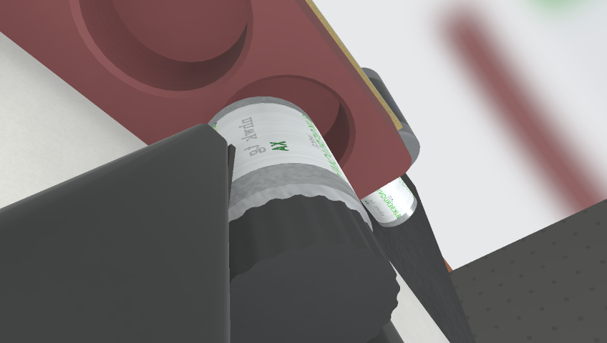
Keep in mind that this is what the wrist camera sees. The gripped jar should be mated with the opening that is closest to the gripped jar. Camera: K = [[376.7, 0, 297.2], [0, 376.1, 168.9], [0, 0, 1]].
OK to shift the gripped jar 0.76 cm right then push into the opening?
Not yet. Tilt the gripped jar's rear end 8.9° left and 4.8° away from the camera, pivoting on its leading end. Then make that move, and push it straight in.
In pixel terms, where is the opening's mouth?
[286, 140]
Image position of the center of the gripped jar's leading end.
[259, 150]
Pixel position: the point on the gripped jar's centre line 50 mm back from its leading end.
[297, 286]
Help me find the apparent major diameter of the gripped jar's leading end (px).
106 px
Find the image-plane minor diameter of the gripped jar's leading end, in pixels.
91 px
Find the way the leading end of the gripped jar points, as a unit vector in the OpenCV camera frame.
[-0.22, -0.53, 0.82]
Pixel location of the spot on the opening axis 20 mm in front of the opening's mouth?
[289, 184]
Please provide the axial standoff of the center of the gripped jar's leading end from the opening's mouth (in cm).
0.28 cm
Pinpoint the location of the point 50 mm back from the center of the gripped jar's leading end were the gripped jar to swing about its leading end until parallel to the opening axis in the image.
[255, 305]
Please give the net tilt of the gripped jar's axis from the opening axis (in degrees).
10.1°
